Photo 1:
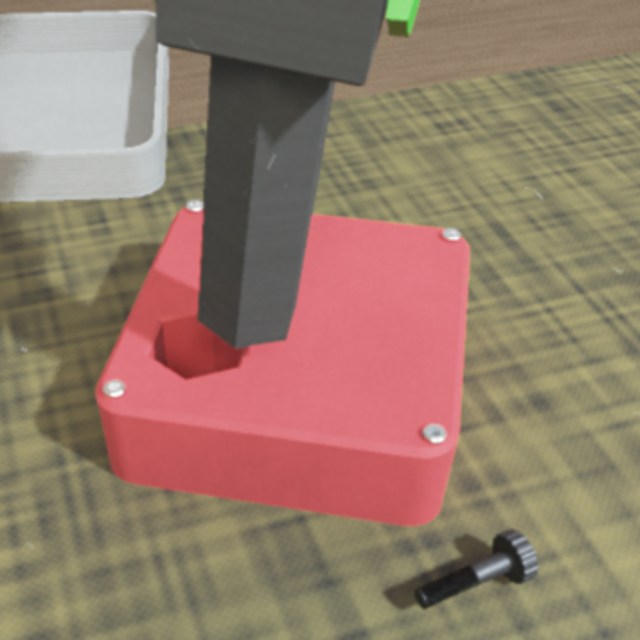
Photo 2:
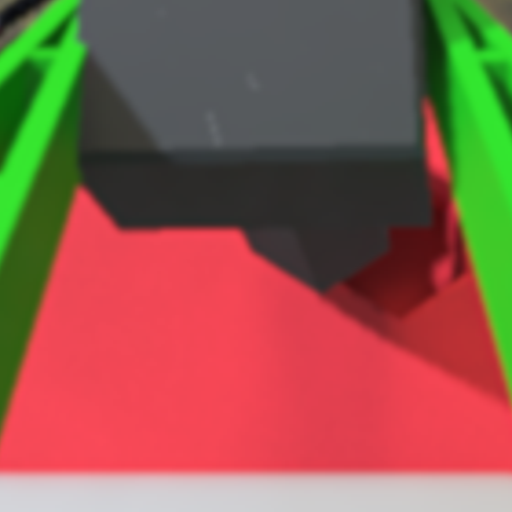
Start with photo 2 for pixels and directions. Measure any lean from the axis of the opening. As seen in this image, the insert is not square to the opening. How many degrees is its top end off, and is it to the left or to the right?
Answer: 6.1 degrees, to the left

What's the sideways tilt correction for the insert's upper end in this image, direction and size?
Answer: Right, 6.1°

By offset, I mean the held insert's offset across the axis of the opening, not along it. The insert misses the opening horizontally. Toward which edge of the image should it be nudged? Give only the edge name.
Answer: right

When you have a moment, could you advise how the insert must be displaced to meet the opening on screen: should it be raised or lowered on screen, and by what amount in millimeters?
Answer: Lowered, 0.8 mm
